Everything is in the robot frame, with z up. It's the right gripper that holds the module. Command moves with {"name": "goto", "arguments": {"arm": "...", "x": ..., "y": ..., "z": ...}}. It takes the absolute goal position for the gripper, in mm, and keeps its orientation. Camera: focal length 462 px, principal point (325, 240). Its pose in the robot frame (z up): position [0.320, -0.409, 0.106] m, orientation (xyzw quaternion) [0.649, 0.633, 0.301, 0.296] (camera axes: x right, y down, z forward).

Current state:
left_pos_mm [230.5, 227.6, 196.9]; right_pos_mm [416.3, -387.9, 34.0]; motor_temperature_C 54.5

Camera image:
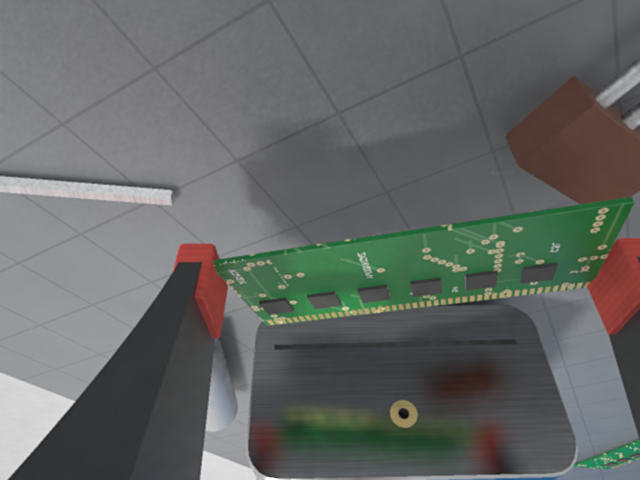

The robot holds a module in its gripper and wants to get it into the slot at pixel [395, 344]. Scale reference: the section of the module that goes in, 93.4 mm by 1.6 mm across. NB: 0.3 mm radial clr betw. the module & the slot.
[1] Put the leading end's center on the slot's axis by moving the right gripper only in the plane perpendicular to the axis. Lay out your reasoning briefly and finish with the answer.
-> Now at [416.3, -387.9, 34.0]
Move by [0.0, -0.7, -11.8]
x: 416.3 + 0.0 = 416.3
y: -387.9 - 0.7 = -388.6
z: 34.0 - 11.8 = 22.2
Final answer: {"name": "goto", "arguments": {"arm": "right", "x": 416.3, "y": -388.6, "z": 22.2}}
